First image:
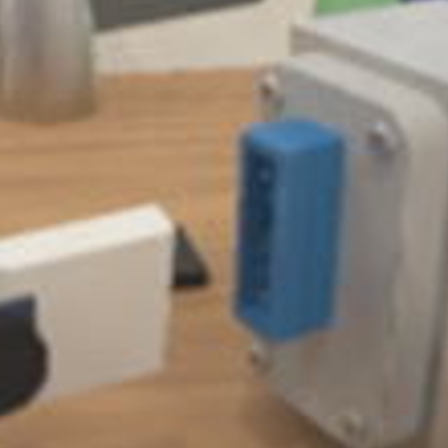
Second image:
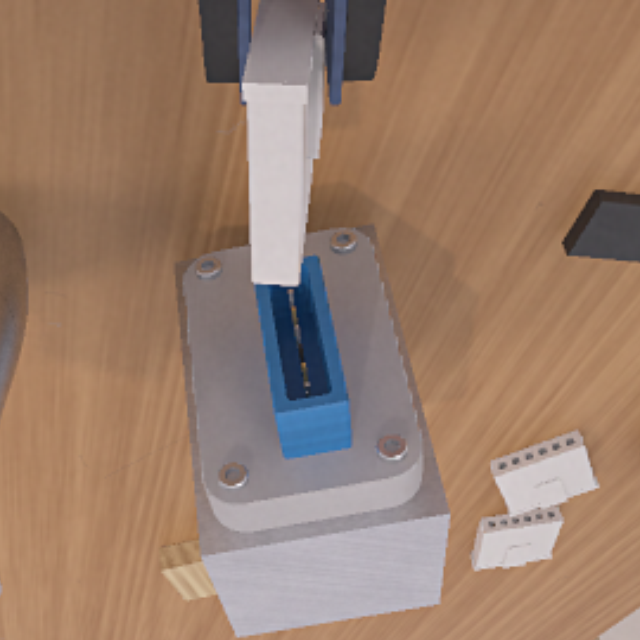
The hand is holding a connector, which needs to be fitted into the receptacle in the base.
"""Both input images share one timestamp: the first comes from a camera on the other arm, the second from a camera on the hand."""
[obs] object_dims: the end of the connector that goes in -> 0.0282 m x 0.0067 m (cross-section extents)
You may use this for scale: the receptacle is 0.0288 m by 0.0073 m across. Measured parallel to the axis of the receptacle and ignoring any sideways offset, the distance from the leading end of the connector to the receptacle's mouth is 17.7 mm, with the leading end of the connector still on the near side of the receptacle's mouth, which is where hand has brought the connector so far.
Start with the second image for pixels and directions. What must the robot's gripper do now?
Tilt the connector's tail end 8° left and 4° closer to the camera, pivoting on its leading end. Turn it 12° counterclockwise, as seen from its tail end. Shift the connector 4 mm closer to the camera. Then guide it straight in.
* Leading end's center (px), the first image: (160, 290)
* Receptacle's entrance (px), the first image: (256, 239)
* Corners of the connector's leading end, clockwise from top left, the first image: (156, 203), (175, 228), (163, 371), (146, 345)
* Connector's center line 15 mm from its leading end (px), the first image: (68, 313)
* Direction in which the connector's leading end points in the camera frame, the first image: [0.95, -0.20, 0.25]
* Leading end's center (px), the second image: (284, 222)
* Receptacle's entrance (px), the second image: (297, 329)
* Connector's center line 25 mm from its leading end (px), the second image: (286, 42)
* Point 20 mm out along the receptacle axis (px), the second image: (283, 231)
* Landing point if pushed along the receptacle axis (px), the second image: (296, 309)
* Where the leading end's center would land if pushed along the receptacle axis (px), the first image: (253, 263)
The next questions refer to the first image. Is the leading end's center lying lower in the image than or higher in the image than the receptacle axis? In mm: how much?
Lower, 4 mm
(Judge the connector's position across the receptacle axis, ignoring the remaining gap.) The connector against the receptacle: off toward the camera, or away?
away
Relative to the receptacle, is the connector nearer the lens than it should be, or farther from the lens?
Farther
